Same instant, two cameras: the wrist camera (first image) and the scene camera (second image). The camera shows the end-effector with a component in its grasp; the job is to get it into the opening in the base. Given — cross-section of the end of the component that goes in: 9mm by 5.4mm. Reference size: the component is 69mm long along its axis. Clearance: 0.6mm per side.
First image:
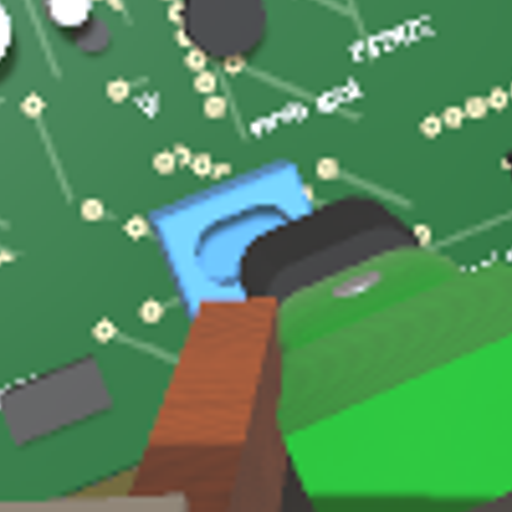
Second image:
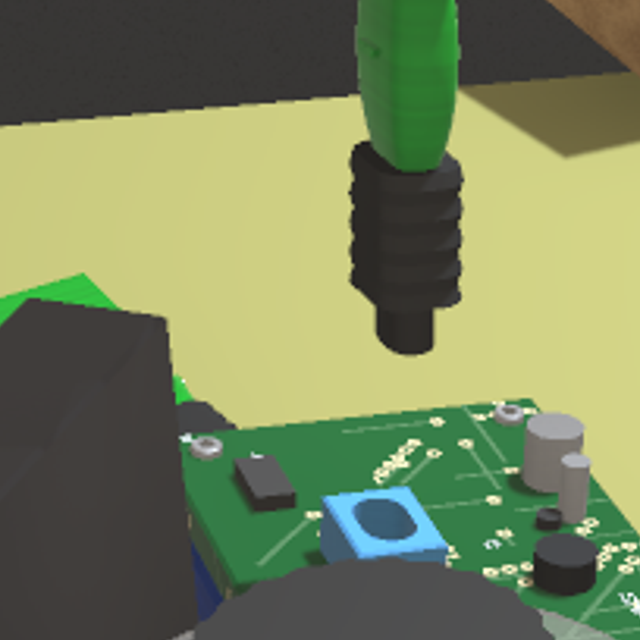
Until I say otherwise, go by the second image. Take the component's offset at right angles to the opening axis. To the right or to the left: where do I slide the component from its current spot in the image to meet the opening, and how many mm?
To the left, 1.1 mm
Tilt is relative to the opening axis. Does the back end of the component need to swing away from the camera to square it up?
No
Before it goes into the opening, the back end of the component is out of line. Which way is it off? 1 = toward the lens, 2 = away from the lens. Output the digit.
2
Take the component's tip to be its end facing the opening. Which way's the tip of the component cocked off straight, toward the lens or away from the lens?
Toward
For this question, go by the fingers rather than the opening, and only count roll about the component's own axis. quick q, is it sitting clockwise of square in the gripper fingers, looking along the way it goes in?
no
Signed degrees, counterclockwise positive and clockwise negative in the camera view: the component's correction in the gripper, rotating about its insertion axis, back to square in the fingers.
-20°
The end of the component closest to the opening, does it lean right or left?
It leans right.
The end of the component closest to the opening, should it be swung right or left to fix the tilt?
It should be swung left.
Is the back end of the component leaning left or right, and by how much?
Left, 3°
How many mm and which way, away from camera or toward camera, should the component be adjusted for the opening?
1.9 mm away from the camera.
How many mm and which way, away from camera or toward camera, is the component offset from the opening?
1.9 mm toward the camera.
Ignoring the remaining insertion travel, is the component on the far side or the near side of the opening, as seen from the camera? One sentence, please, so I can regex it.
It is on the near side.
